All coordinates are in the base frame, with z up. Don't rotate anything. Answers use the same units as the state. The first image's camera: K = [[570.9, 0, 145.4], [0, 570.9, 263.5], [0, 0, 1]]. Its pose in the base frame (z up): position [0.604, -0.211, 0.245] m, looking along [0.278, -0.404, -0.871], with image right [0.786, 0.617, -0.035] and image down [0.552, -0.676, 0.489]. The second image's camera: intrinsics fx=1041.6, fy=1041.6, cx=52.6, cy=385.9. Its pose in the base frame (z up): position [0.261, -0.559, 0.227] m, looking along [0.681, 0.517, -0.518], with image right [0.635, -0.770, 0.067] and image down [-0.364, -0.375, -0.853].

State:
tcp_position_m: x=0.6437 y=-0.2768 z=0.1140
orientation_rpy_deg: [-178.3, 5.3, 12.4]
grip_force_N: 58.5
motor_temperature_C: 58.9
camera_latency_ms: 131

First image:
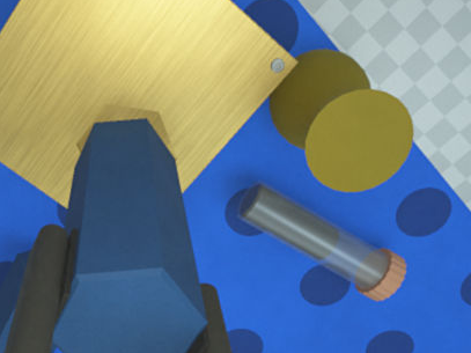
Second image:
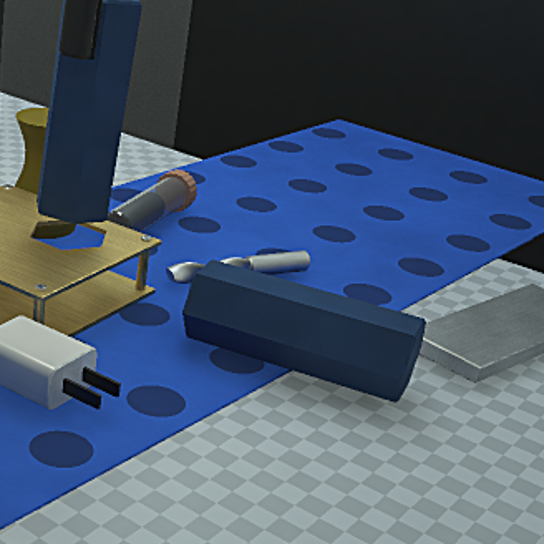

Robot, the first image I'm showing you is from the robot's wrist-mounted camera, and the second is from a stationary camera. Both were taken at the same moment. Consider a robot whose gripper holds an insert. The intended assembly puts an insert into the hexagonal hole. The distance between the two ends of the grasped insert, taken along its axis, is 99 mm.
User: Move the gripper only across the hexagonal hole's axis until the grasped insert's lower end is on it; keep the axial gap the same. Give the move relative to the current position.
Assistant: x=0.0000 y=0.0002 z=0.0000

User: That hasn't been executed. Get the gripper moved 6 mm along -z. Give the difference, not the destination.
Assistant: x=0.0000 y=0.0000 z=-0.0060
